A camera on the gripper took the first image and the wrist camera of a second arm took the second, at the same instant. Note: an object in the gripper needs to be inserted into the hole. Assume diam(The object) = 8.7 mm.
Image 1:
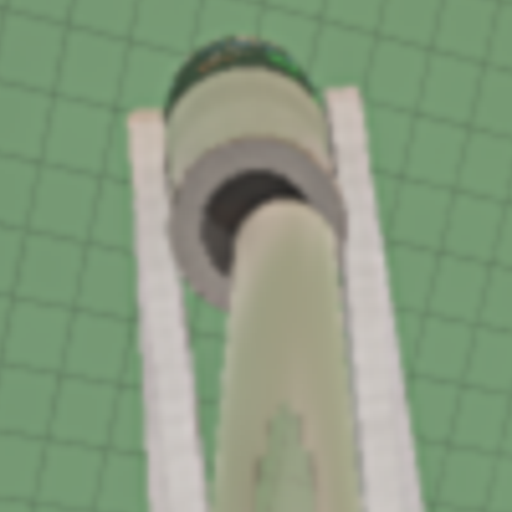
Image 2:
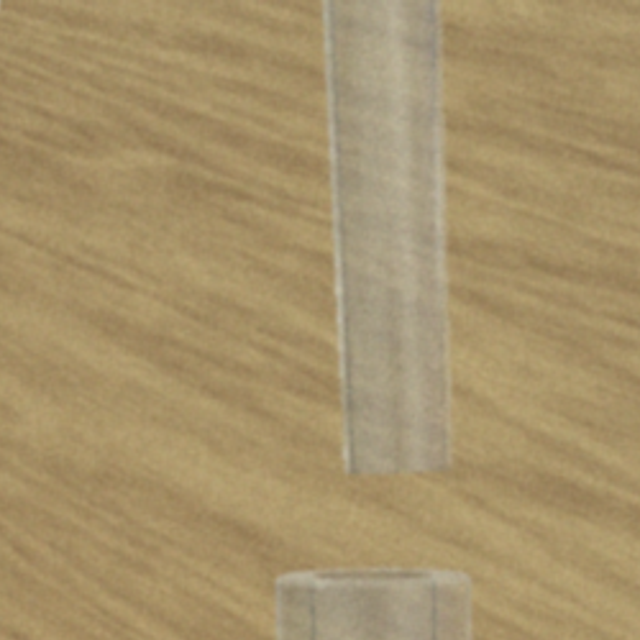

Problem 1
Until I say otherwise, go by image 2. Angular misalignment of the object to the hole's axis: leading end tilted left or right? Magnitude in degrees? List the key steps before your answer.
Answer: Leading end at x=398, y=470
30 mm back along its center line: x=384, y=62
If it were straight, that would be at x=398, y=67
The difference has a component of 14.1 px left
At about 13.18 px/mm, that's 14.1 / 13.18 = 1.1 mm
Its back end leans asin(1.1 / 30) = 2° that way, so its leading end points right
So: Right, 2°

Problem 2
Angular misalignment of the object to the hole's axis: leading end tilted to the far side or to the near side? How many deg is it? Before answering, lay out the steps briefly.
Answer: If it were straight, the object would be seen about 90° from end-on
It's seen about 88° from end-on
Its back end leans 90 - 88 = 2° to the near side, so its leading end points to the far side
So: Far side, 2°
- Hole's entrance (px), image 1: x=257, y=228
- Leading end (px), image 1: x=285, y=251
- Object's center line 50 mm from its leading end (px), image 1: x=285, y=393
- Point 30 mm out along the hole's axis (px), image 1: x=265, y=281
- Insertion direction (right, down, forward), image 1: [-0.02, -0.33, 0.95]
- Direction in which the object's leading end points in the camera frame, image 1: [0.01, -0.37, 0.93]
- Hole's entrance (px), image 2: x=373, y=575
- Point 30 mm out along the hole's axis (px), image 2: x=370, y=190
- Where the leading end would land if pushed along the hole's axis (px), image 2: x=399, y=576
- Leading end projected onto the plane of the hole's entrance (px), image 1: x=282, y=237
